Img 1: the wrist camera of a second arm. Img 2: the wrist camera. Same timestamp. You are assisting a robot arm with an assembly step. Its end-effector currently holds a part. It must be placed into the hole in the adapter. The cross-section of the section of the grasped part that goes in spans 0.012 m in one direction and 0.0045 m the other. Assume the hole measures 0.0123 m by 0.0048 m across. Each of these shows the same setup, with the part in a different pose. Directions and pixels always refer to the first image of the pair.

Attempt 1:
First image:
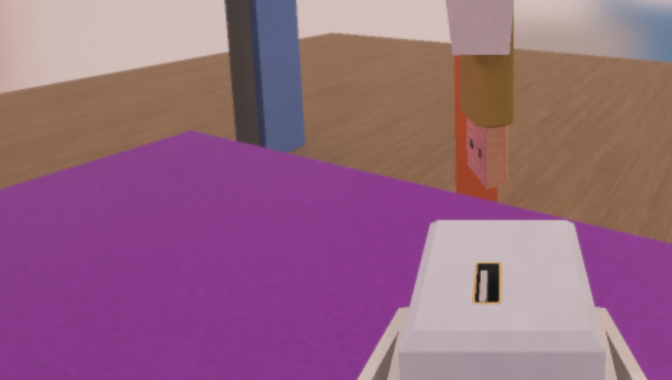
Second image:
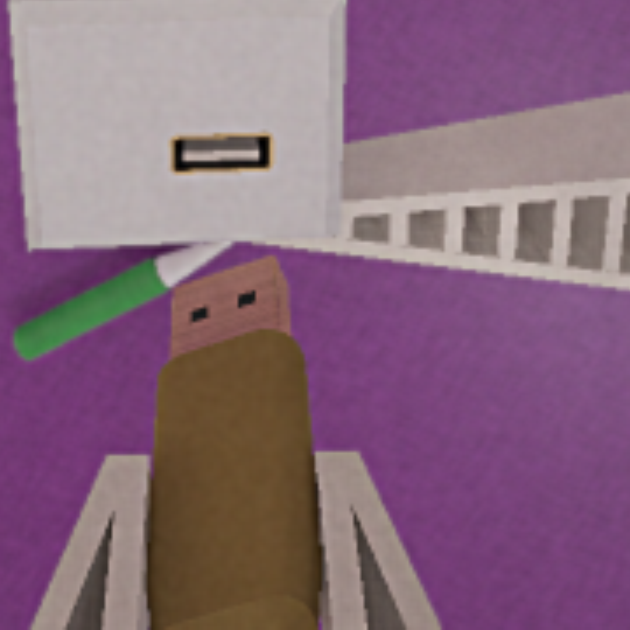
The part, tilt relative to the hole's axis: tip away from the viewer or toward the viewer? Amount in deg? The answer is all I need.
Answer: Toward, 2 deg

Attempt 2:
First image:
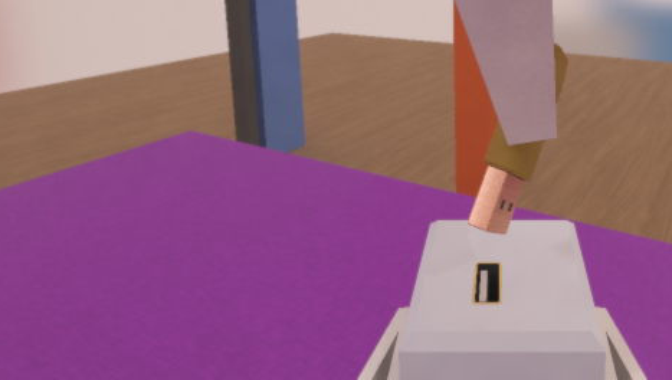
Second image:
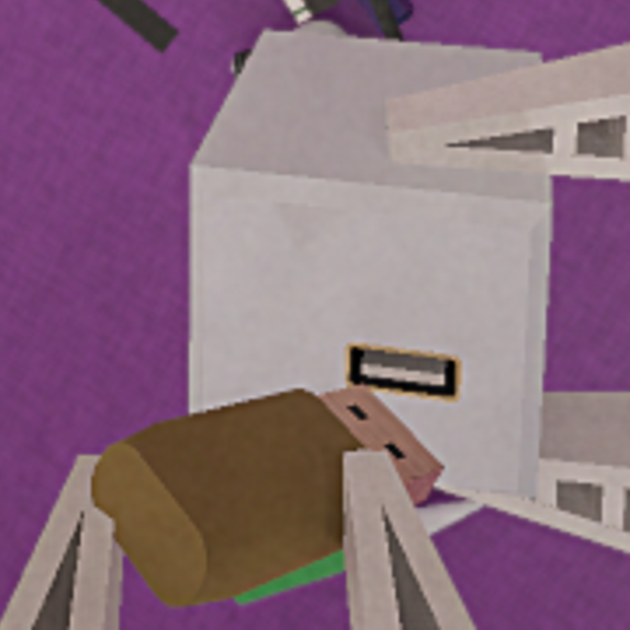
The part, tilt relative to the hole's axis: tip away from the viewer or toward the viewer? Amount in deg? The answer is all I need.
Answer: Toward, 27 deg

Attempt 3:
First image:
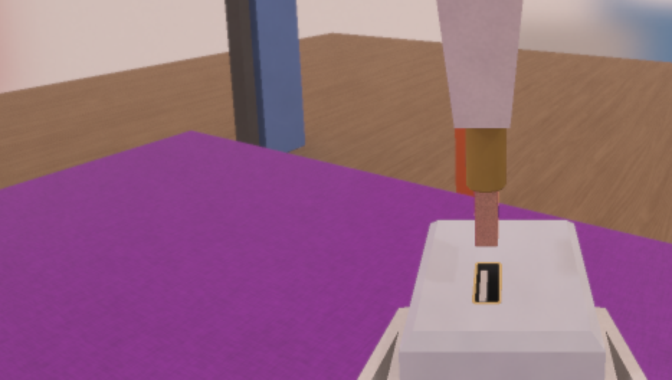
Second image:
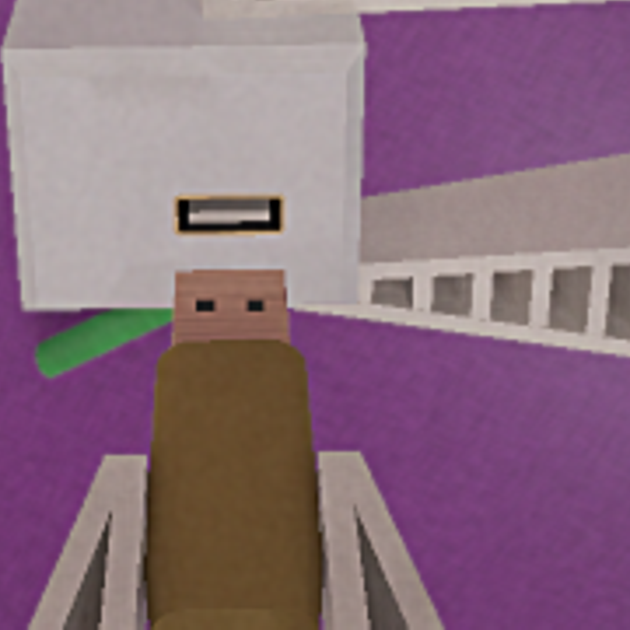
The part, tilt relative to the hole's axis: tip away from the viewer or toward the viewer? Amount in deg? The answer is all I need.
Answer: 0 deg

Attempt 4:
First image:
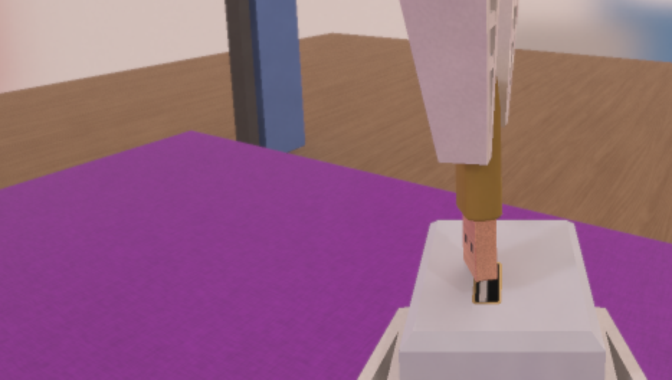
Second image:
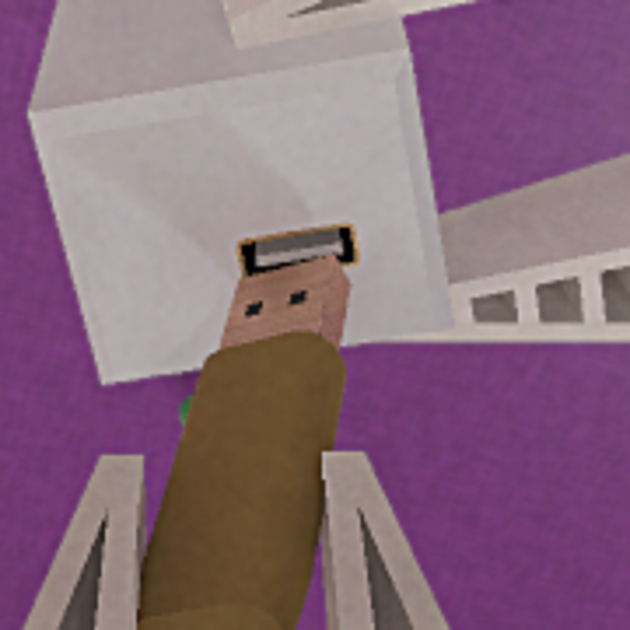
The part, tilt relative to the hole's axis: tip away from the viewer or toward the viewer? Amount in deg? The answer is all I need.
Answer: Toward, 13 deg

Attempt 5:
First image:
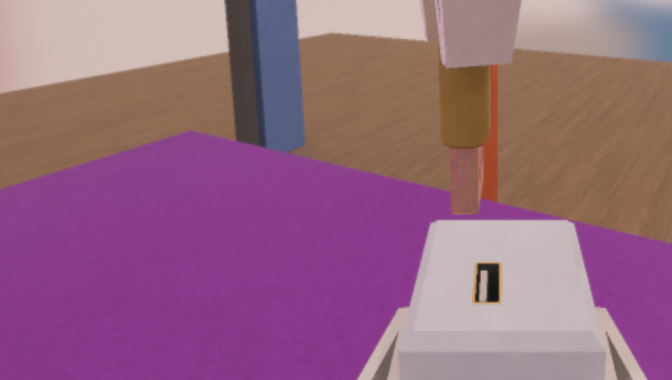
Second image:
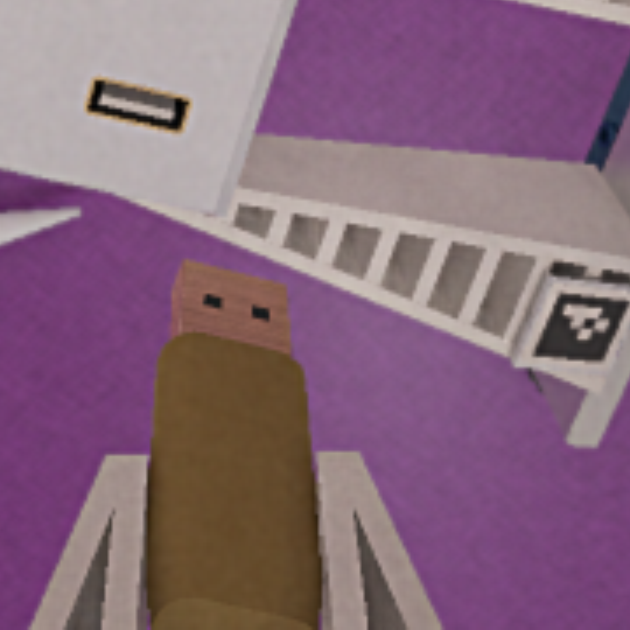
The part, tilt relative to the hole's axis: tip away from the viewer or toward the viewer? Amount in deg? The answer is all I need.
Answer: 0 deg

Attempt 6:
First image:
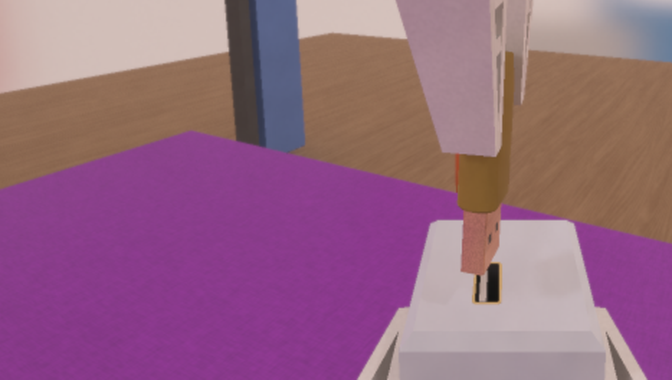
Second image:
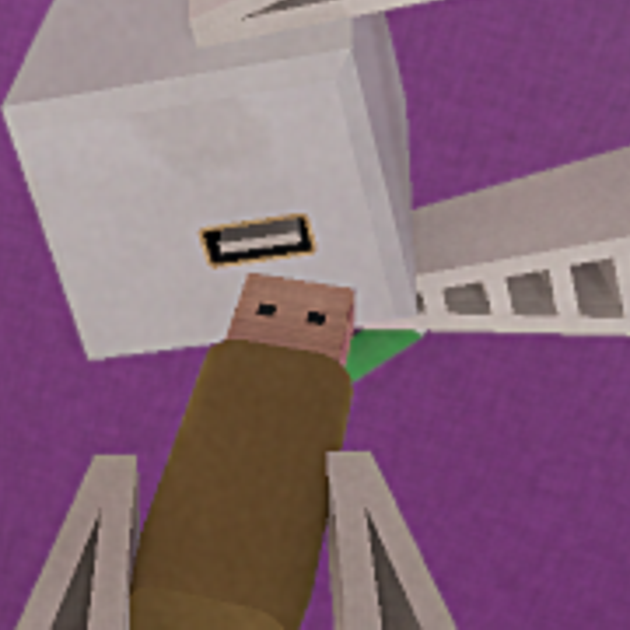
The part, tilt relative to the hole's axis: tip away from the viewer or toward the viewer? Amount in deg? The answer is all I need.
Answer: Toward, 8 deg
